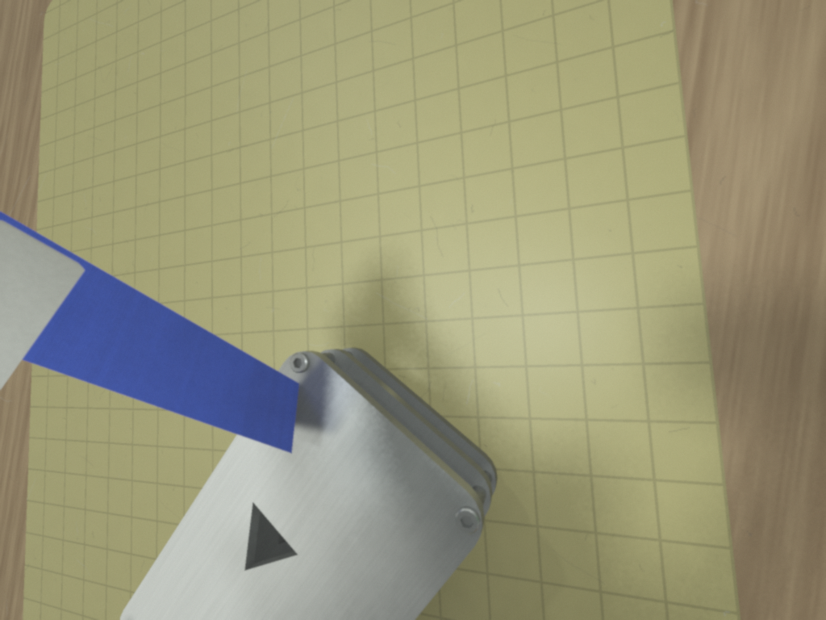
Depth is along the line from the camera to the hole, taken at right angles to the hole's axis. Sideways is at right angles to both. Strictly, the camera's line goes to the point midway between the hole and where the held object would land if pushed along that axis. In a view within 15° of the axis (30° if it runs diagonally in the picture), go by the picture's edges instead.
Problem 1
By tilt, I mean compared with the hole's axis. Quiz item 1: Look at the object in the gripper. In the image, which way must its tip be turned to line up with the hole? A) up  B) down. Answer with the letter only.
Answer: A

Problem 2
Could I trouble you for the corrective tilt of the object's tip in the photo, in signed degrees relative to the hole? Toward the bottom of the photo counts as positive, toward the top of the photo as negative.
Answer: -28°

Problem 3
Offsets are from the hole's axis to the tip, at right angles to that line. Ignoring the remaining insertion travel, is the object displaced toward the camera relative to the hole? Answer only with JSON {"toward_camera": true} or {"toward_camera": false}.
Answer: {"toward_camera": true}

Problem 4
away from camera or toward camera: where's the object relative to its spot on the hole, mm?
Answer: toward camera, 28.0 mm

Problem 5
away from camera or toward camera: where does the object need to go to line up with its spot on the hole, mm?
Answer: away from camera, 28.0 mm

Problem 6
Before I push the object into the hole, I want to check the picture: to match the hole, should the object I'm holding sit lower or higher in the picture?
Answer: lower

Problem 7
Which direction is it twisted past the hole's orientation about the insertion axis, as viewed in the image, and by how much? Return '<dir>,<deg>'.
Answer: clockwise,36

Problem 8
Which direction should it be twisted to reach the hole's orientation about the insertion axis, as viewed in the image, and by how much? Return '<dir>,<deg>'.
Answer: counterclockwise,36

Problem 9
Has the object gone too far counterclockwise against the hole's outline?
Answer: No
